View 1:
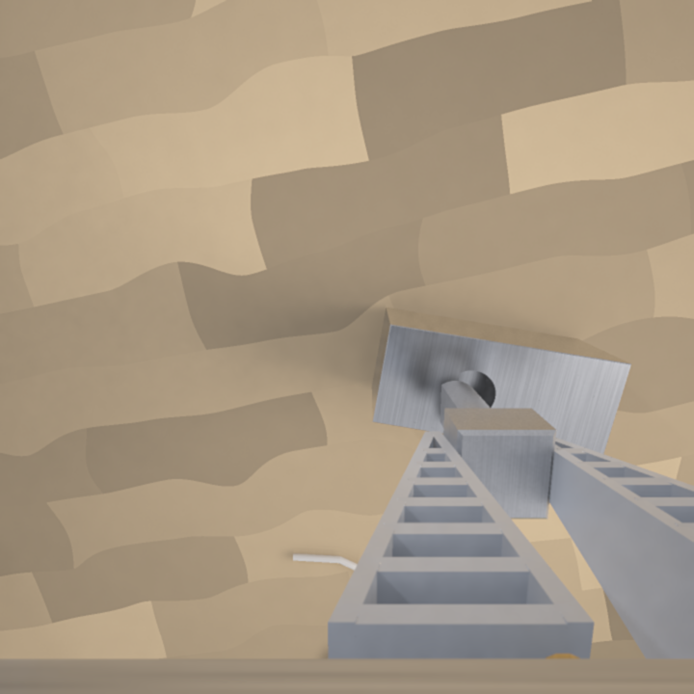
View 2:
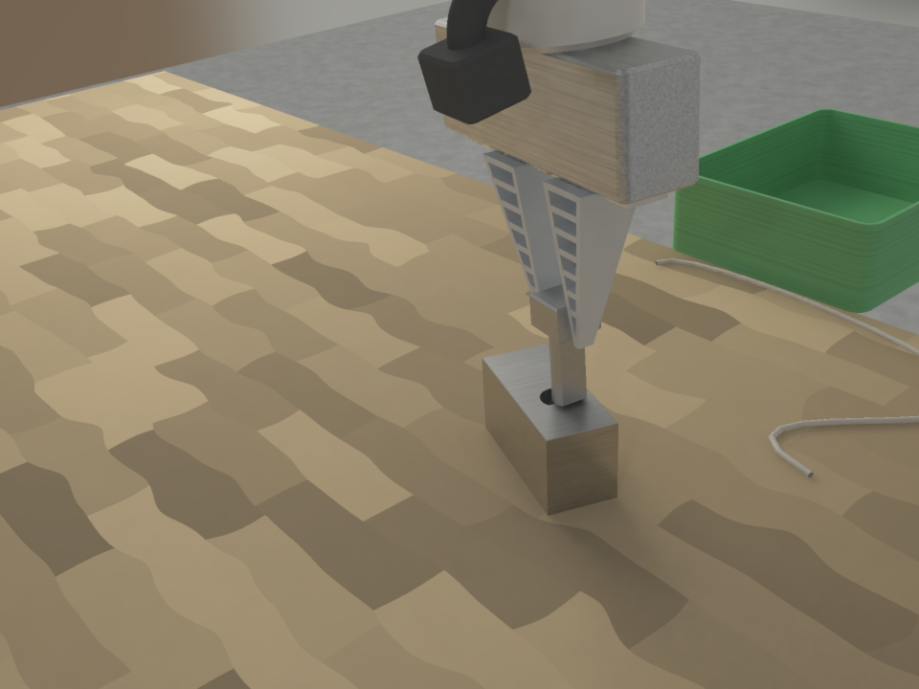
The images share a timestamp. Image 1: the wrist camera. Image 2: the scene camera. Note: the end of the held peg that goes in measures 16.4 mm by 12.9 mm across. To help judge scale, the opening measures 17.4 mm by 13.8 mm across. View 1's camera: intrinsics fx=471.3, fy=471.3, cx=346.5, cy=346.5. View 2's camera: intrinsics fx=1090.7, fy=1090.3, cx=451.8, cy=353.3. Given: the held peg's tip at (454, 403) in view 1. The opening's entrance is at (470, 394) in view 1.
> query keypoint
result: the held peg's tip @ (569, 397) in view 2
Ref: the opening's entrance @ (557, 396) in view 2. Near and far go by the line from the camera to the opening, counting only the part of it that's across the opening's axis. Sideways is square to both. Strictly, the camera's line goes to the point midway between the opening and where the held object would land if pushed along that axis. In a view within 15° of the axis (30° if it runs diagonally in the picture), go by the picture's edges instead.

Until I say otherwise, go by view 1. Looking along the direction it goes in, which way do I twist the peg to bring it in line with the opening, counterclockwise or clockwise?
Twist it 9.1° clockwise.
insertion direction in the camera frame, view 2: [0.06, 0.87, 0.49]
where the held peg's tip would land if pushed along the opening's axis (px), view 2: (569, 400)
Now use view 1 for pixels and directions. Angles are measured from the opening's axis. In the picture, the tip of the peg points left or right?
left
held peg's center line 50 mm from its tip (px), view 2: (564, 302)
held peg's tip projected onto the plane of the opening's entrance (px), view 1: (453, 402)
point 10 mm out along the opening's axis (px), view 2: (557, 378)
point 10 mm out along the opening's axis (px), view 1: (477, 404)
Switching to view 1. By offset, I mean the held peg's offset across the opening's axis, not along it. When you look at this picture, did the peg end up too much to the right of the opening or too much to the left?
left
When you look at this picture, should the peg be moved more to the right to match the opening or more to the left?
right
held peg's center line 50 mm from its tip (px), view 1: (499, 470)
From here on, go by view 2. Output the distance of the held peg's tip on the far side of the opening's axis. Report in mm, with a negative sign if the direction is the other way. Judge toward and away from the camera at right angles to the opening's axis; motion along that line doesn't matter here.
-3
